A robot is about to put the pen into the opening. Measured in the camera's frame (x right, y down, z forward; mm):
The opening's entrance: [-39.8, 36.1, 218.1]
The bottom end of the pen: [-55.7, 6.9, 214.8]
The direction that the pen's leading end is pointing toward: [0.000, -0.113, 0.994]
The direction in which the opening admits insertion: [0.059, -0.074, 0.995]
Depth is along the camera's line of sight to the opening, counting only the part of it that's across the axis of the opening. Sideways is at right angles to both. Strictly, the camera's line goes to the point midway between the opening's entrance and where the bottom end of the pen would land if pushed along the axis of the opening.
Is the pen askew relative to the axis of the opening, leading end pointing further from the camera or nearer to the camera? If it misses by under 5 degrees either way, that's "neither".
neither
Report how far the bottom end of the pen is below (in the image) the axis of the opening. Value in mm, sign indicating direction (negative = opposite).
-33
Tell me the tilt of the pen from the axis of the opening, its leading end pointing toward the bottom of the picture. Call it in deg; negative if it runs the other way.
-4
